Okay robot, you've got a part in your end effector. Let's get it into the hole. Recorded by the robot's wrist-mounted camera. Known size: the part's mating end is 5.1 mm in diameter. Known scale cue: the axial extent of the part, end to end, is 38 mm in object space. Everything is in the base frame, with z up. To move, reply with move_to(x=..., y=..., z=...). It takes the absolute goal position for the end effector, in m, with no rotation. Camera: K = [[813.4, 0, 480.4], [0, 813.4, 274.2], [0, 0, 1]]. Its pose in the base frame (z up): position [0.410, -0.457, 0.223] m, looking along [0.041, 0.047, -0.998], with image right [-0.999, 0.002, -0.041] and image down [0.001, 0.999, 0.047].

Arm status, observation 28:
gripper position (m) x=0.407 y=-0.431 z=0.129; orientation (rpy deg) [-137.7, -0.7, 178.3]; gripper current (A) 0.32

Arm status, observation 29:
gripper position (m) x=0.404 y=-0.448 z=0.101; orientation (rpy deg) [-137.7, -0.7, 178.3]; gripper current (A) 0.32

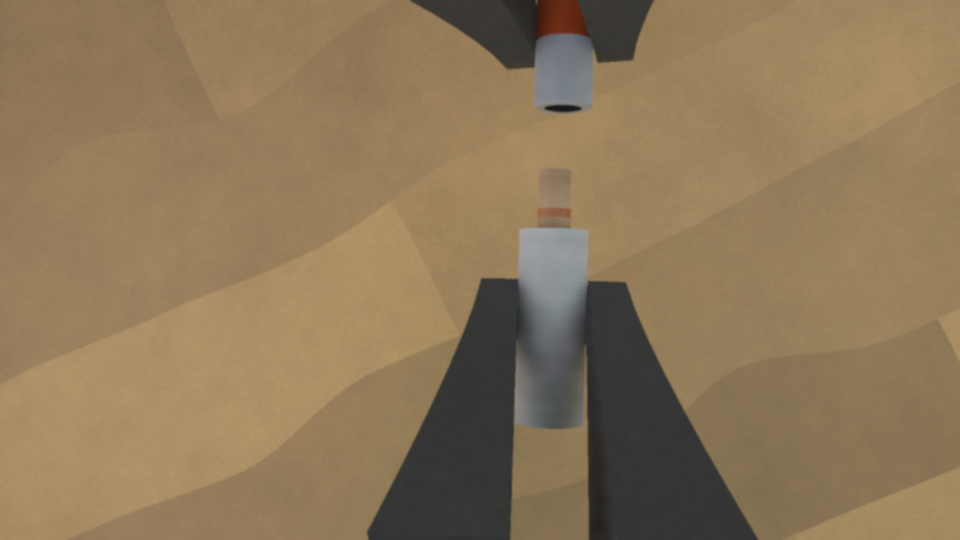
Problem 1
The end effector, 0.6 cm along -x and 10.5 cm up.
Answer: move_to(x=0.398, y=-0.448, z=0.206)
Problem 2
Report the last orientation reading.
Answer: [-137.7, -0.7, 178.3]
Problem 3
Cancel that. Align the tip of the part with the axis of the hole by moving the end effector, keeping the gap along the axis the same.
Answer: move_to(x=0.403, y=-0.448, z=0.100)
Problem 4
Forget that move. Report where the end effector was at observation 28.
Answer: x=0.407 y=-0.431 z=0.129
